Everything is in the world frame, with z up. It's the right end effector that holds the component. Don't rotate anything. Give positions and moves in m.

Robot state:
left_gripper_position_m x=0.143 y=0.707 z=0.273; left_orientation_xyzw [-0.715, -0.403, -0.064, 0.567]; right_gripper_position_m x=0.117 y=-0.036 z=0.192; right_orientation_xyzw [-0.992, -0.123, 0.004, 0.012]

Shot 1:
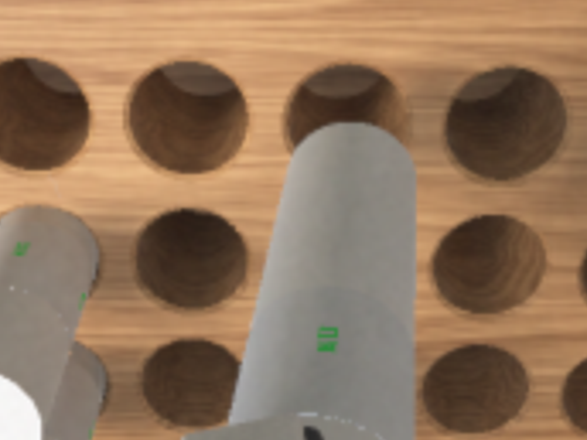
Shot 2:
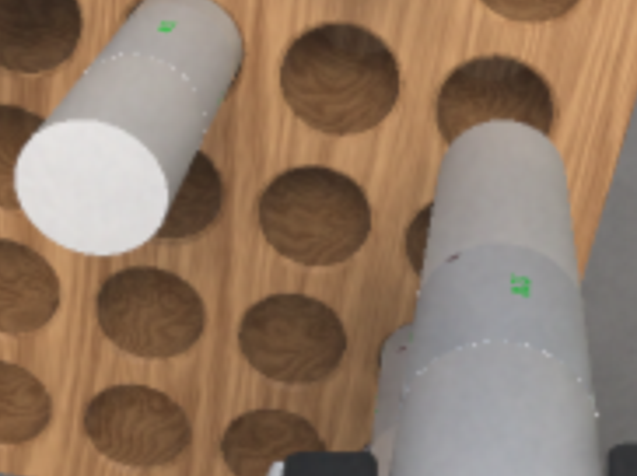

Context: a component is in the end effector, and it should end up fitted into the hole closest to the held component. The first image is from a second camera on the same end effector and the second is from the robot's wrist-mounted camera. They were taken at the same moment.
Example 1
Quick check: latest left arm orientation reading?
[-0.715, -0.403, -0.064, 0.567]
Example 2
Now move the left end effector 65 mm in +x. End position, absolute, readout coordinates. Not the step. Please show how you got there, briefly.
Now at x=0.143 y=0.707 z=0.273
Move by x=0.065 y=0.000 z=0.000
x: 0.143 + 0.065 = 0.208
y: 0.707 + 0.000 = 0.707
z: 0.273 + 0.000 = 0.273
=> x=0.208 y=0.707 z=0.273
